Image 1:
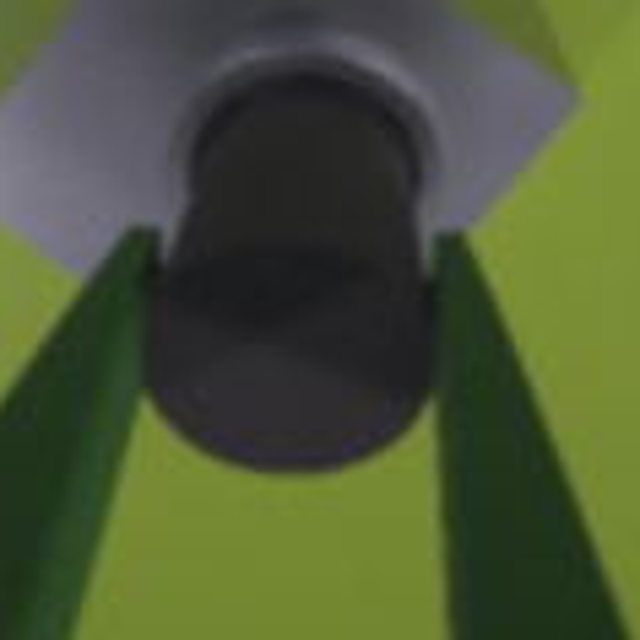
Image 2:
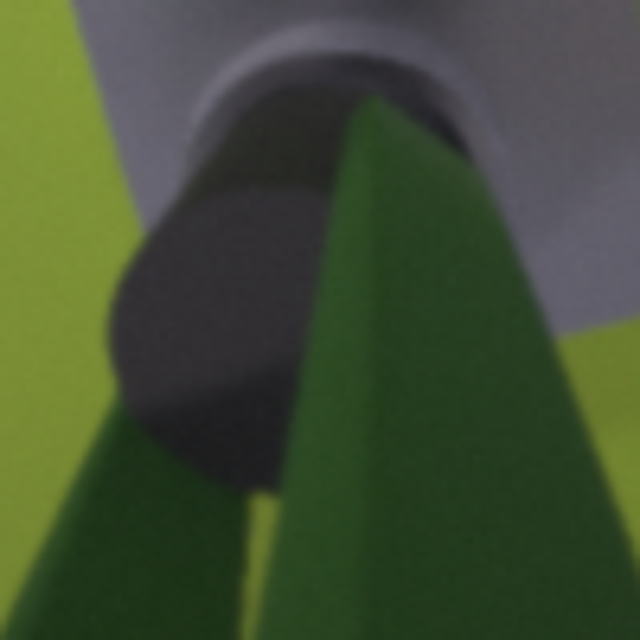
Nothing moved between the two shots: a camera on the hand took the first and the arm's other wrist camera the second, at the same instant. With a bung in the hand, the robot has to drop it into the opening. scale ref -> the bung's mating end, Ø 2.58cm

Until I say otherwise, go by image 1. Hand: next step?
Tilt the bung's tail end 6 deg toward the camera, pivoting on its leading end. Move the bung 1 mm toward the camera. Then guide it straight in.
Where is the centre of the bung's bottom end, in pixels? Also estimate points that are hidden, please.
[305, 193]
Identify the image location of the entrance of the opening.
[303, 179]
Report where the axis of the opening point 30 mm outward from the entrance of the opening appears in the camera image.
[289, 295]
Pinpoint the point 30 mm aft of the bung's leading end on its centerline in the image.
[289, 339]
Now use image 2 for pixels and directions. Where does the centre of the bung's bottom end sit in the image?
[331, 201]
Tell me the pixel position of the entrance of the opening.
[342, 201]
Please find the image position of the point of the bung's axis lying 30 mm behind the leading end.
[289, 326]
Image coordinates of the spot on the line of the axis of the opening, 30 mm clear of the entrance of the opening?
[332, 347]
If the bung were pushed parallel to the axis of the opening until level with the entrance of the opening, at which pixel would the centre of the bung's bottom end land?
[331, 195]
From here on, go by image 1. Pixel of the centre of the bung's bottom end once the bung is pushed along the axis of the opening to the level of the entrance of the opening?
[305, 189]
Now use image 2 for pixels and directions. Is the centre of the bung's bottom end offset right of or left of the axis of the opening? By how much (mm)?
Left, 1 mm
